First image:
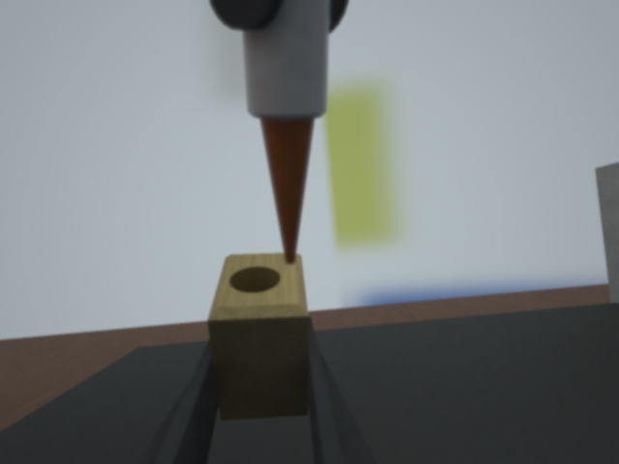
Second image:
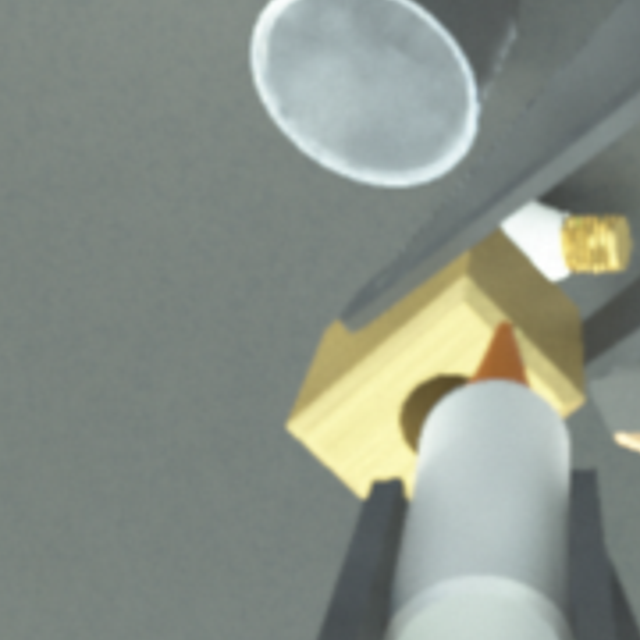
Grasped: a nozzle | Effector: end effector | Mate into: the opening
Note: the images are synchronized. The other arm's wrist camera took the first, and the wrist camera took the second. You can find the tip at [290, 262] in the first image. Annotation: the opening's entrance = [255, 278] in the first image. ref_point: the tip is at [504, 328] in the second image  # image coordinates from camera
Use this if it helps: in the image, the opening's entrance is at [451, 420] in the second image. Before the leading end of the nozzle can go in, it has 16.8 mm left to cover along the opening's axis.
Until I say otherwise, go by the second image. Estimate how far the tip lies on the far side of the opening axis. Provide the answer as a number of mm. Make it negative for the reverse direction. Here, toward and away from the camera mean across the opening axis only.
-23

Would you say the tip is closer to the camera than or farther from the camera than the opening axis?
Closer

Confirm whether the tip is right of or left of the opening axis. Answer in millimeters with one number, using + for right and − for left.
+6
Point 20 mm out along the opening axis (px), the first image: [251, 219]
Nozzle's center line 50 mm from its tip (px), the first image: [285, 27]
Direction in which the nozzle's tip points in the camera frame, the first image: [0.00, 0.92, 0.40]
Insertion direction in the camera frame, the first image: [0.00, 0.92, 0.40]
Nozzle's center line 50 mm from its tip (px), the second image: [489, 516]
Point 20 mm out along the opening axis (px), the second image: [441, 485]
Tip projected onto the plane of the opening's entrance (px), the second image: [508, 285]
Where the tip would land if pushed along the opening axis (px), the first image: [291, 319]
